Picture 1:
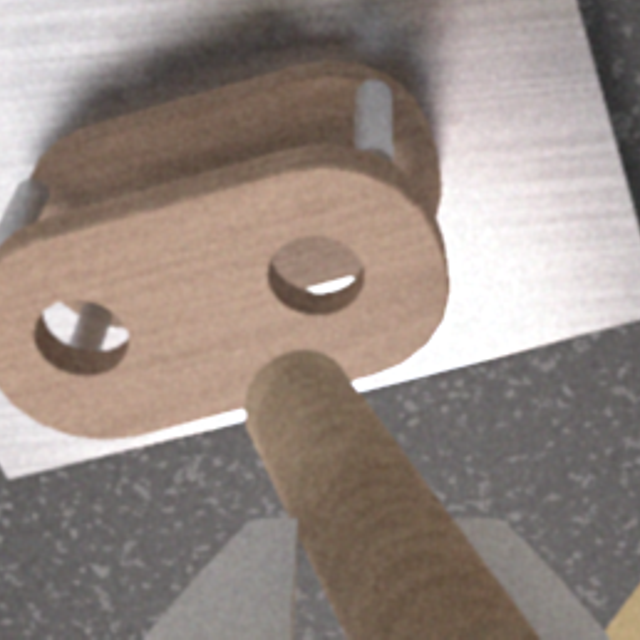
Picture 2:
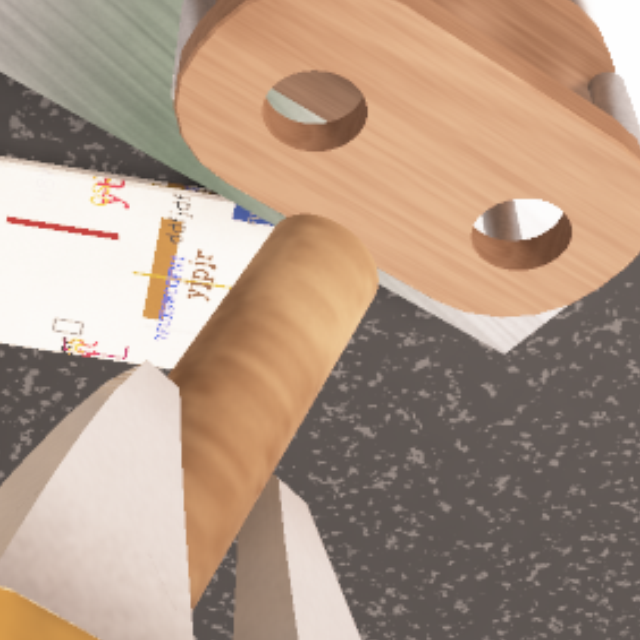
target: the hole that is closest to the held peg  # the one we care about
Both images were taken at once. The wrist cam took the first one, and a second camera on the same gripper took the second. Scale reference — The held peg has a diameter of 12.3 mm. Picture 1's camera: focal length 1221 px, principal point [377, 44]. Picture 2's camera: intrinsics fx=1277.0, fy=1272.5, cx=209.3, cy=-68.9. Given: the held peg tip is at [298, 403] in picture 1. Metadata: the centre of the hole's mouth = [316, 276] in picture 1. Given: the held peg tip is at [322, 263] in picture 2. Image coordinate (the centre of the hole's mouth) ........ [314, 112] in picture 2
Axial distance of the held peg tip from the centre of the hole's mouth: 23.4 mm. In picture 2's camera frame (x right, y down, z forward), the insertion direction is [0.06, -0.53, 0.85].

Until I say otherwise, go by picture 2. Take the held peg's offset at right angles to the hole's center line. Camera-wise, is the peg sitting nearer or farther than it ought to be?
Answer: farther

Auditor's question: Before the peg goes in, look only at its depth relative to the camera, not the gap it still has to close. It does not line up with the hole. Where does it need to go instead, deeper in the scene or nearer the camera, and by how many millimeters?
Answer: Nearer the camera, 0.7 mm
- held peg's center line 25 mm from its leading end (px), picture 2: [209, 438]

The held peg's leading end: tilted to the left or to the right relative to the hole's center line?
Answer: right

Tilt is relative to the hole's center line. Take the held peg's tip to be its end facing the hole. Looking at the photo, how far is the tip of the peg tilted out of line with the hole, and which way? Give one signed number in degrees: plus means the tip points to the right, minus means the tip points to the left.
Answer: 24°
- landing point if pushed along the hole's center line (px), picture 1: [309, 276]
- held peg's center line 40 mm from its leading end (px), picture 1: [417, 602]
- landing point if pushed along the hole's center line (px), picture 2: [319, 116]
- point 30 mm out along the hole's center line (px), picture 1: [303, 446]

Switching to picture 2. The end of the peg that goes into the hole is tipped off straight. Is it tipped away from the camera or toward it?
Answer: away

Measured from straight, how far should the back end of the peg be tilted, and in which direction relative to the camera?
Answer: 5°, away from the camera
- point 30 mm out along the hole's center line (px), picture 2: [318, 307]
